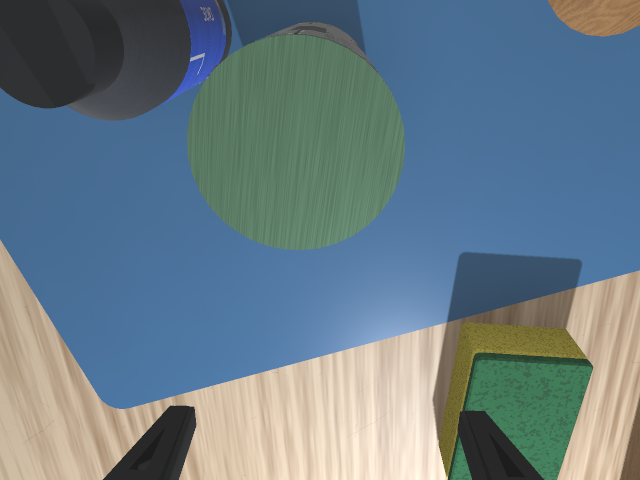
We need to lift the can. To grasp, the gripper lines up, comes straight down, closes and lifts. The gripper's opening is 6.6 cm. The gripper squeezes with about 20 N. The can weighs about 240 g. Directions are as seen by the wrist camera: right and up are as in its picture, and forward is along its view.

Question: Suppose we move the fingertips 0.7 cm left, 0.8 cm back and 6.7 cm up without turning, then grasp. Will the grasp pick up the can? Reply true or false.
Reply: false

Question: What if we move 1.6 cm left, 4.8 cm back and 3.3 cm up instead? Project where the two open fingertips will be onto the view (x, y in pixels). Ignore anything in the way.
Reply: [27, 308] and [437, 314]

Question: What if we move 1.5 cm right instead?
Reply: [257, 415] and [520, 420]
